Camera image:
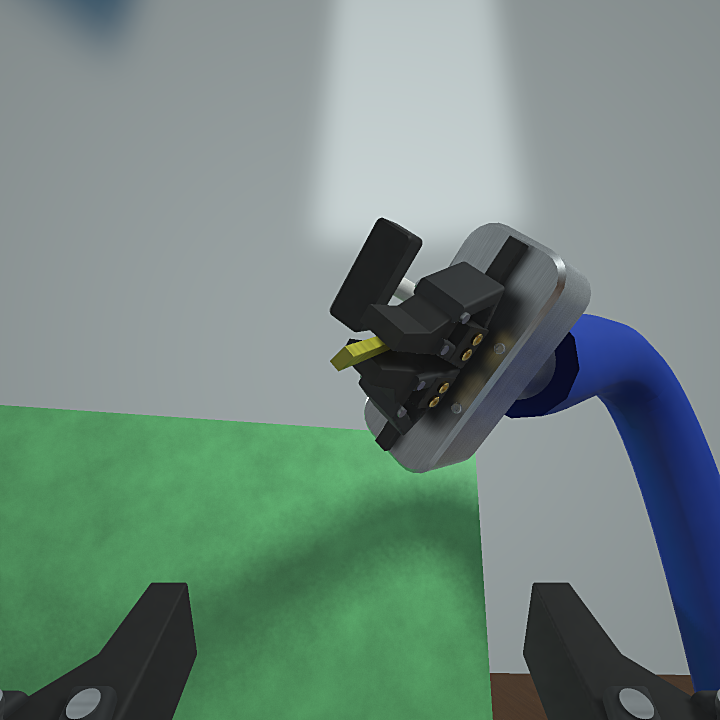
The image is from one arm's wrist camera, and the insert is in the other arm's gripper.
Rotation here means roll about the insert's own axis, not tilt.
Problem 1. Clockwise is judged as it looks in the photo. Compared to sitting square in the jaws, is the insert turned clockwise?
Yes
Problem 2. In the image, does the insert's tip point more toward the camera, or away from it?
Toward
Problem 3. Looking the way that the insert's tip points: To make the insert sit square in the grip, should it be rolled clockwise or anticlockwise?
Clockwise
